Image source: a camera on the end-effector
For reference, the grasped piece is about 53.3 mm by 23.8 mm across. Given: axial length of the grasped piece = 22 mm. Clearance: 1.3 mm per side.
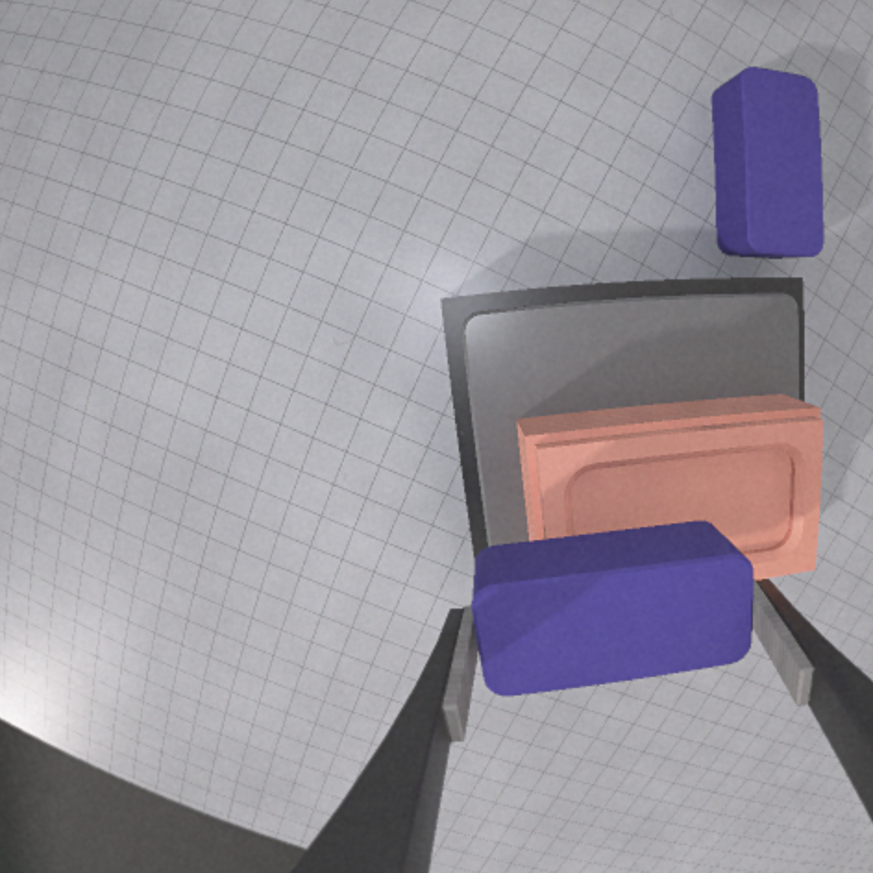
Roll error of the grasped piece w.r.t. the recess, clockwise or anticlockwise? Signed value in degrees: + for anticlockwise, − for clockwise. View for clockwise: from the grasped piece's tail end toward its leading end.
0

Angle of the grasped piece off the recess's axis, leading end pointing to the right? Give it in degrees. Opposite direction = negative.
3
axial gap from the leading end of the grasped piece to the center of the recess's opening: 9.1 mm

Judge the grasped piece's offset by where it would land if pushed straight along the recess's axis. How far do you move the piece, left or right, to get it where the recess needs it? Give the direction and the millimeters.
23.5 mm right

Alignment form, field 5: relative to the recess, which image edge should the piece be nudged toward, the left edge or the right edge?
Right edge
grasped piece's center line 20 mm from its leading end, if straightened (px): (623, 627)

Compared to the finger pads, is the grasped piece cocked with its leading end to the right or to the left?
left

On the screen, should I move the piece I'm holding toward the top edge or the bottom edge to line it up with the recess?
top

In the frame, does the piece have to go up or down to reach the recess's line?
It has to go up in the frame.
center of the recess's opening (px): (692, 515)
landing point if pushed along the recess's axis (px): (593, 566)
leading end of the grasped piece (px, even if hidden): (601, 583)
